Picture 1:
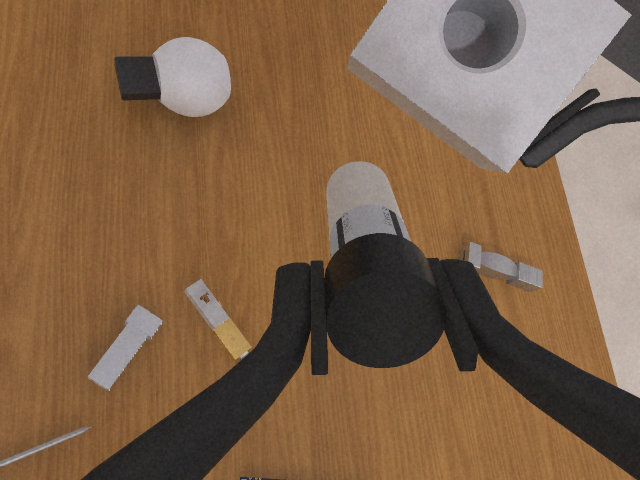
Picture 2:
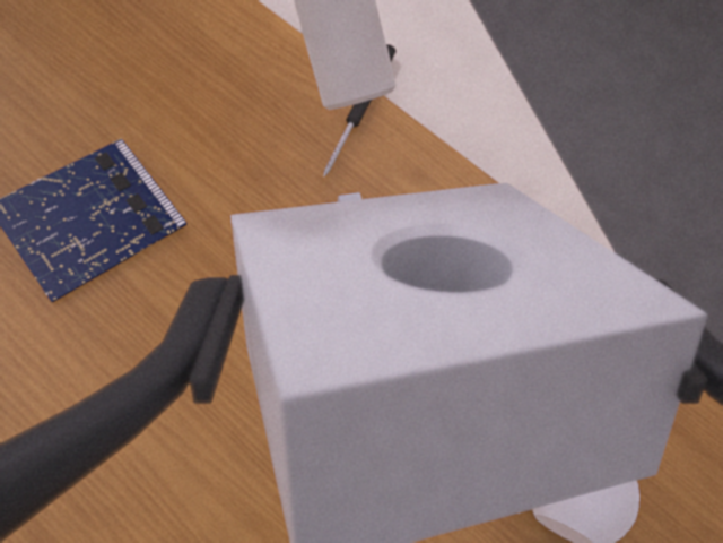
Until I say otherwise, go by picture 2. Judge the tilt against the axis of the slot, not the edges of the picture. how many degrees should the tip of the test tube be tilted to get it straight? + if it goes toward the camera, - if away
-8°
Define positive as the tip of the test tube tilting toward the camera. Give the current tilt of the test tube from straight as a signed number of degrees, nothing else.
8
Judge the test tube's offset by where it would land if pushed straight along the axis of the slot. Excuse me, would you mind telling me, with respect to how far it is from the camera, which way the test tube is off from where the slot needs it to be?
Too far from the camera
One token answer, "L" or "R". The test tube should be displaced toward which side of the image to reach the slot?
R
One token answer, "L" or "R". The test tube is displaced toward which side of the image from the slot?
L
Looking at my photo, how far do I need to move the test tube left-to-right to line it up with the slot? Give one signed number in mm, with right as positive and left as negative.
+15.7 mm
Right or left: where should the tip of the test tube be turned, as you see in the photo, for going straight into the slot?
left
